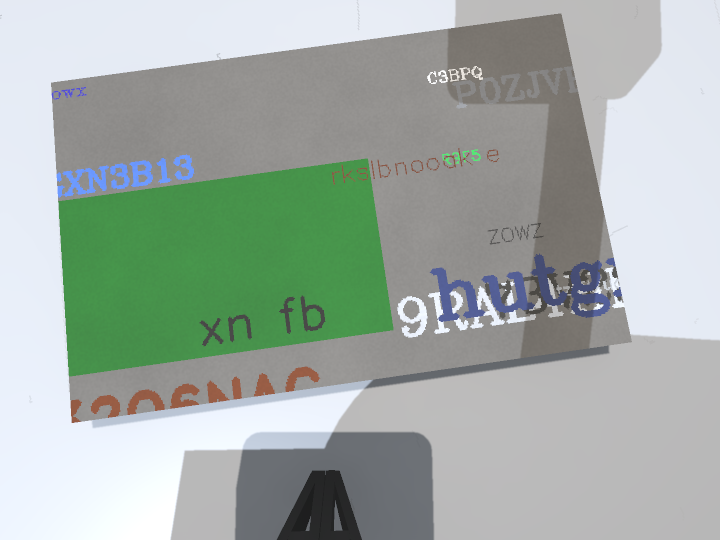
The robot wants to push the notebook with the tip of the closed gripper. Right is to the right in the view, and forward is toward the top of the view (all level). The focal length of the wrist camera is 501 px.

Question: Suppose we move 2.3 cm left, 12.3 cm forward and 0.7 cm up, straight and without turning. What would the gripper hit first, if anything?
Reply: The notebook

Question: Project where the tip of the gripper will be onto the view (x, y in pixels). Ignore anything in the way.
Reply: (245, 12)

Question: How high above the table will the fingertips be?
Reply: 1.3 cm
